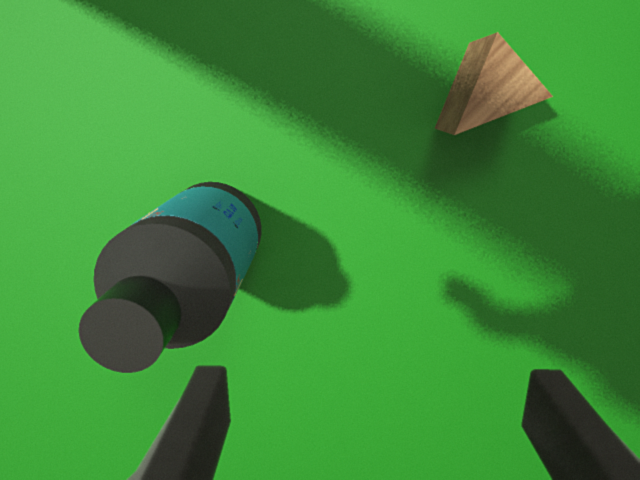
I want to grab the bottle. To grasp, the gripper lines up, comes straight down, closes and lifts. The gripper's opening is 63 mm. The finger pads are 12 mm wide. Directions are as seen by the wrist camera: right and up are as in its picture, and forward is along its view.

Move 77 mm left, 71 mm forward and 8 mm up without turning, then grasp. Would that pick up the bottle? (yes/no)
yes

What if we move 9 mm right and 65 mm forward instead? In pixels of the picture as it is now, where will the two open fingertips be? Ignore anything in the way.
(292, 331) and (467, 333)

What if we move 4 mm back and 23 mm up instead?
(224, 291) and (534, 294)
